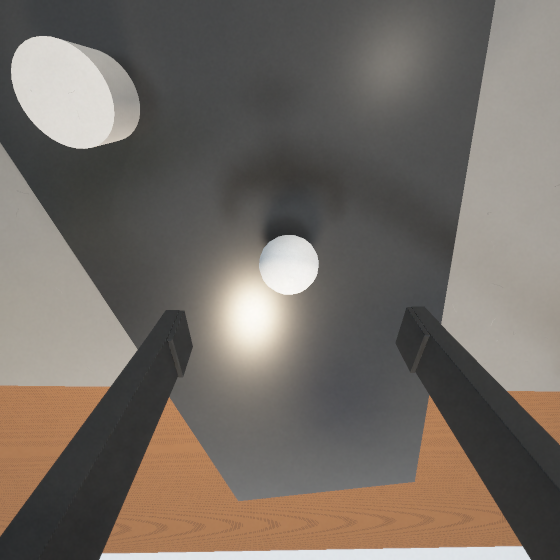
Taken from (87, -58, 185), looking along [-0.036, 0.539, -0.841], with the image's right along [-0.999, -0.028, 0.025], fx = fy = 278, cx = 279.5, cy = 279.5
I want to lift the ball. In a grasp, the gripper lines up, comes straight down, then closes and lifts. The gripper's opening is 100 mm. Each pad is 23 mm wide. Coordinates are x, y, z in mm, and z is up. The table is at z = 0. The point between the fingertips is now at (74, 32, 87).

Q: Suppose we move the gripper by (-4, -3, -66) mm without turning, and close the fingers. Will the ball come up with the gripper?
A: Yes.

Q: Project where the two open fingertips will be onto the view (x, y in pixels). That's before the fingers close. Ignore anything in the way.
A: (219, 257) and (369, 255)
